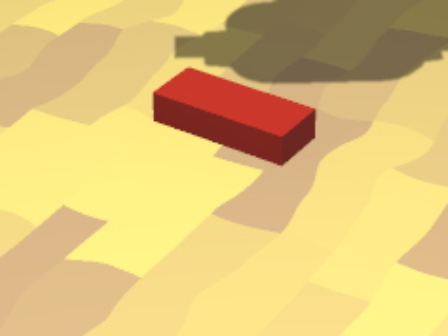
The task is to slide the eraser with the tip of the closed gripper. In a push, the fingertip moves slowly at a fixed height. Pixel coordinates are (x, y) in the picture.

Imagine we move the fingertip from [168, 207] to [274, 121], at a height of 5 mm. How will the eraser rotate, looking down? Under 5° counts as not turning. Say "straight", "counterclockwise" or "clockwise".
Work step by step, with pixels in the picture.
In the picture, it goes mostly right.
The center of mass is at [233, 115].
The push's line passes below the center of mass.
Pushing right, below the center of mass, turns it counterclockwise.
Answer: counterclockwise
